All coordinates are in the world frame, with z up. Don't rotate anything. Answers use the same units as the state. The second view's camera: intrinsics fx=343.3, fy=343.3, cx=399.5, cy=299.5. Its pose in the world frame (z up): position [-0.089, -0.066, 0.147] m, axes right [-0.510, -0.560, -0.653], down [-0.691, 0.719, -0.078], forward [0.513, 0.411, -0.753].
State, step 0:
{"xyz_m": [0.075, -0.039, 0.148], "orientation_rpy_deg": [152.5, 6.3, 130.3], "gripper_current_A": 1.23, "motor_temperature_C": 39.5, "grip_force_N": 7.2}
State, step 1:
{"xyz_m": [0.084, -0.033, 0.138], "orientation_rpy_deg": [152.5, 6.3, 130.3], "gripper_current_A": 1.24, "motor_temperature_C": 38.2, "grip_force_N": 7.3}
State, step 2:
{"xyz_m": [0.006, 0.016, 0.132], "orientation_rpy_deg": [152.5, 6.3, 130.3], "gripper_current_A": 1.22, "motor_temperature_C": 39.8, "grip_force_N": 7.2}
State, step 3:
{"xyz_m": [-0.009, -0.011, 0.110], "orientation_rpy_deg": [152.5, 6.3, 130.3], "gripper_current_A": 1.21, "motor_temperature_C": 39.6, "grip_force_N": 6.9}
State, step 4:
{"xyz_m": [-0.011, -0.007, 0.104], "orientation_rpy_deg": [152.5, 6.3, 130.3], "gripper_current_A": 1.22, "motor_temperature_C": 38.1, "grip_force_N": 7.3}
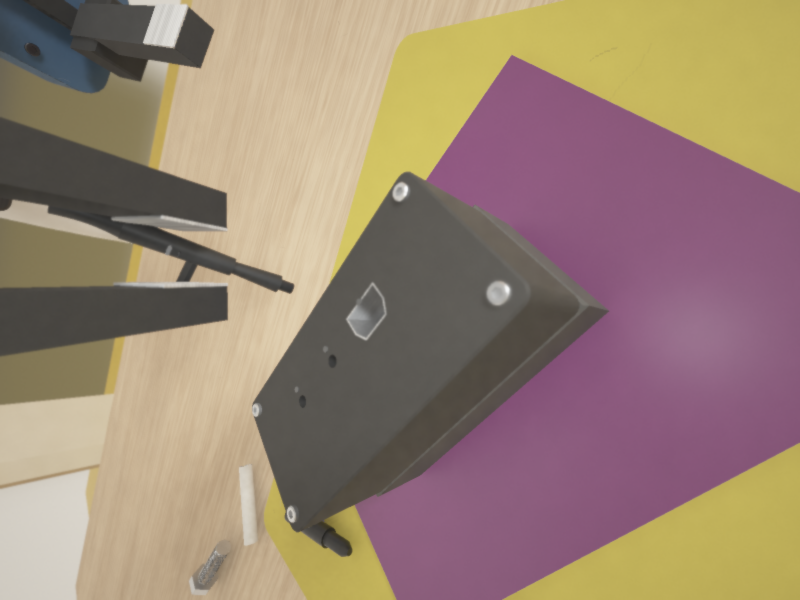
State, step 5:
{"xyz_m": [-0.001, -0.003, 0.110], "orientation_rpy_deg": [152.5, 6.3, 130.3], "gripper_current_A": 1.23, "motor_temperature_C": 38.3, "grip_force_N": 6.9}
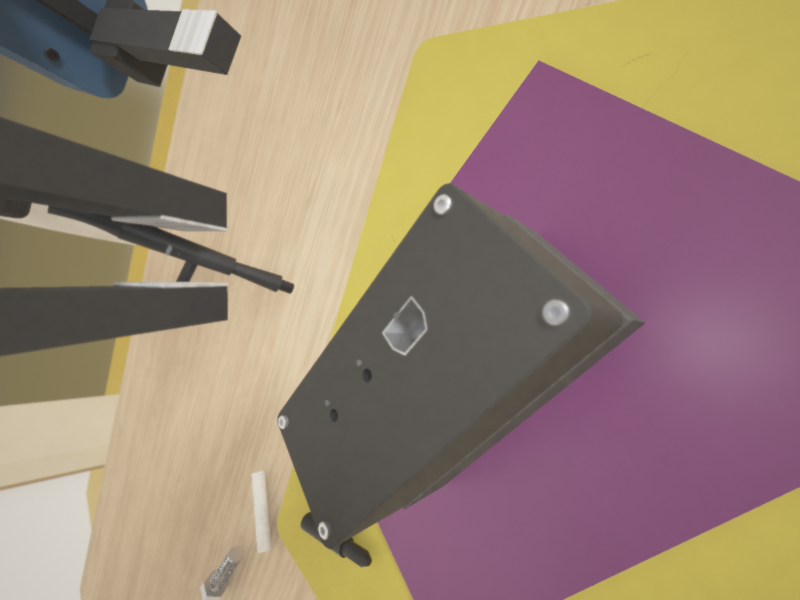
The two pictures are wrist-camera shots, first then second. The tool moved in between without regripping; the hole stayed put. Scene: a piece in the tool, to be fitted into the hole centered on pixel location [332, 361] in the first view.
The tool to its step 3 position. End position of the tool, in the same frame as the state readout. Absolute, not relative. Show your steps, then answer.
Now at [-0.001, -0.003, 0.110]
Move by [-0.008, -0.008, 0.000]
x: -0.001 - 0.008 = -0.009
y: -0.003 - 0.008 = -0.011
z: 0.110 + 0.000 = 0.110
Answer: [-0.009, -0.011, 0.110]
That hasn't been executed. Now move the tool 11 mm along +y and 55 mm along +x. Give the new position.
[0.054, 0.008, 0.110]
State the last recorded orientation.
[152.5, 6.3, 130.3]
